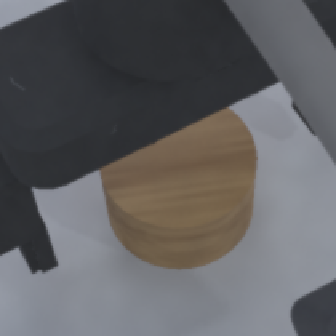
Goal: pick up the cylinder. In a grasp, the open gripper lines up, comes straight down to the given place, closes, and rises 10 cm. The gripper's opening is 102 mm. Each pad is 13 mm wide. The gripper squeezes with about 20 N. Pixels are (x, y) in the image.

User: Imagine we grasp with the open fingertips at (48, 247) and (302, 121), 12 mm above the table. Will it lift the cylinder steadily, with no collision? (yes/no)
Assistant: yes
